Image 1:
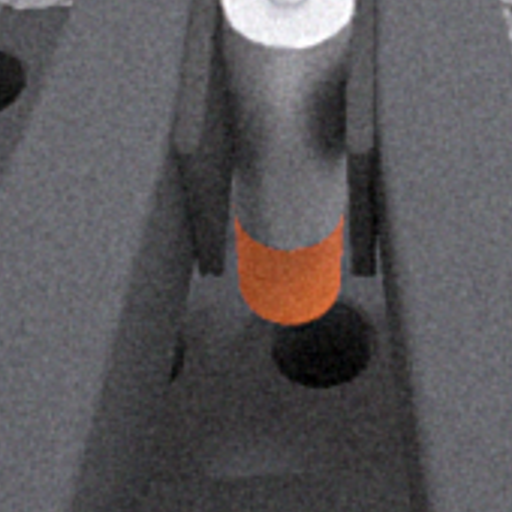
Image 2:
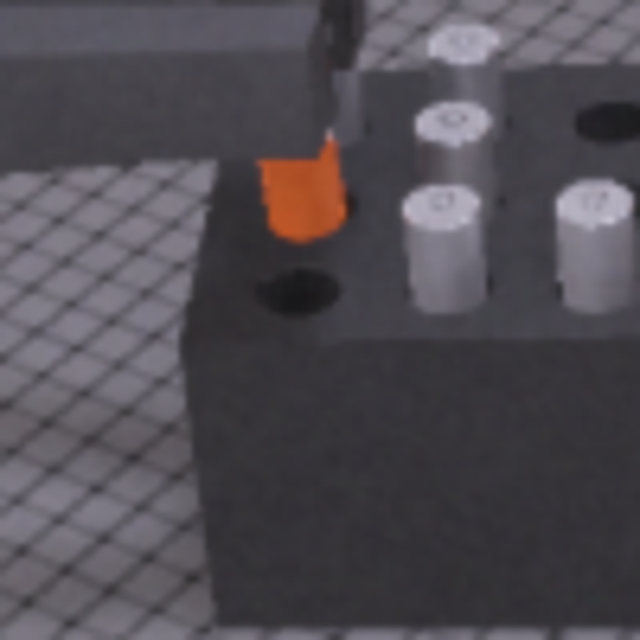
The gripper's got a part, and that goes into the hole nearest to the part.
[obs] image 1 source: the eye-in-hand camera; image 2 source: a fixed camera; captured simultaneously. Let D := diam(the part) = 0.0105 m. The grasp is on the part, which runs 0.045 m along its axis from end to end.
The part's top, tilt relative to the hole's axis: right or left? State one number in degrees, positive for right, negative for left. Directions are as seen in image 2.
-2
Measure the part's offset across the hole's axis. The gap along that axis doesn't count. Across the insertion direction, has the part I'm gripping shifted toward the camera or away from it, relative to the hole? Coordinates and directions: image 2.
It has shifted away from the camera.
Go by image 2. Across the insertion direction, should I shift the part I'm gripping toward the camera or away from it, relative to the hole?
I should shift it toward the camera.
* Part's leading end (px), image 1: [289, 282]
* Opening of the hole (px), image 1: [321, 340]
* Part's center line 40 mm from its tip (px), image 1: [288, 27]
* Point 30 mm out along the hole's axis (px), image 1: [311, 179]
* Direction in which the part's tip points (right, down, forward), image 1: [-0.06, 0.70, 0.71]
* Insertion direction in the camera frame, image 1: [-0.01, 0.72, 0.69]
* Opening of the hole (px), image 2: [300, 290]
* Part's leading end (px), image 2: [307, 218]
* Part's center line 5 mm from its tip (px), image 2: [303, 189]
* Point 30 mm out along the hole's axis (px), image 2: [280, 110]
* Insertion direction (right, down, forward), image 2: [0.11, 0.84, 0.53]
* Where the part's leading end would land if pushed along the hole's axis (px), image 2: [314, 277]
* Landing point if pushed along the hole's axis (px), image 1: [294, 330]
